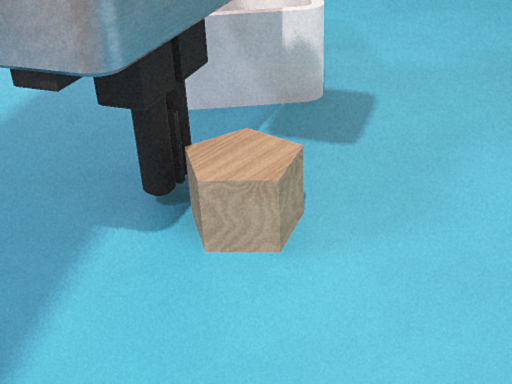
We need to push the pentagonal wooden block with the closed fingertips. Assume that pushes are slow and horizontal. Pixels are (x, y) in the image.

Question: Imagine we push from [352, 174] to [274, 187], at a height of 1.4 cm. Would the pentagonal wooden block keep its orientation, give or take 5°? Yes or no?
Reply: Yes
